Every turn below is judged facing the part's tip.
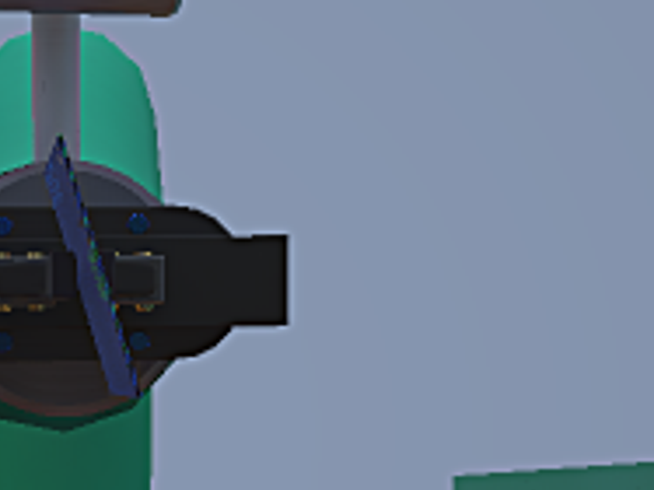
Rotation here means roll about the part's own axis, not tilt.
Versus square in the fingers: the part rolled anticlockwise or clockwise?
anticlockwise

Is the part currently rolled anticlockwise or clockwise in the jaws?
anticlockwise
